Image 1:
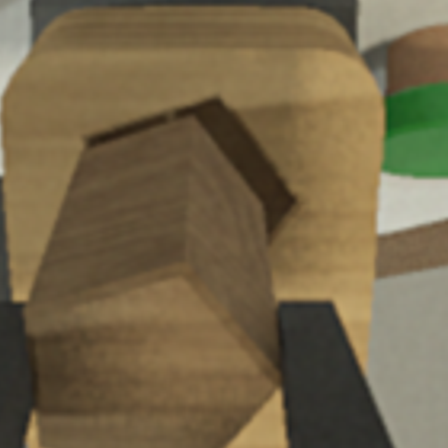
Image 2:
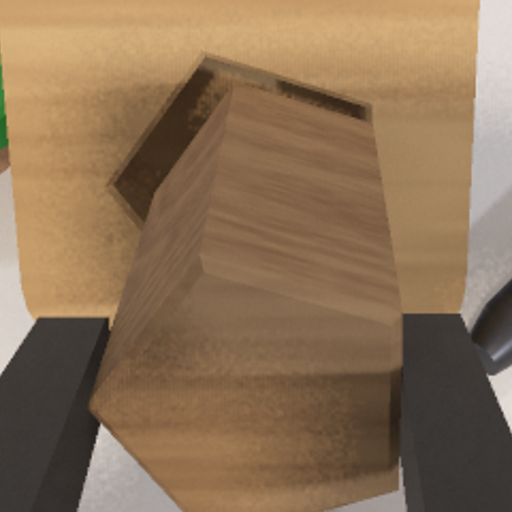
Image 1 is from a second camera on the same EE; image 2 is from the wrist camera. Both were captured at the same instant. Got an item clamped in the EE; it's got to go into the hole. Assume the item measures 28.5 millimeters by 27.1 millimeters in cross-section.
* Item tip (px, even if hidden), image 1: (163, 203)
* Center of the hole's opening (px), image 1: (183, 203)
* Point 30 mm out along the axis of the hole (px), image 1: (177, 293)
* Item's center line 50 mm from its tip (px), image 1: (144, 374)
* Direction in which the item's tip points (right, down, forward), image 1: [-0.01, -0.35, 0.94]
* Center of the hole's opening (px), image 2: (251, 187)
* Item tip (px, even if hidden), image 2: (275, 188)
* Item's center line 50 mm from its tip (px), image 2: (260, 395)
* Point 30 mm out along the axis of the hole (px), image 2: (239, 290)
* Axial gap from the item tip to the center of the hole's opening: 0.3 mm
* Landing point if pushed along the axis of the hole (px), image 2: (275, 187)
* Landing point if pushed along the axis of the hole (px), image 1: (163, 202)
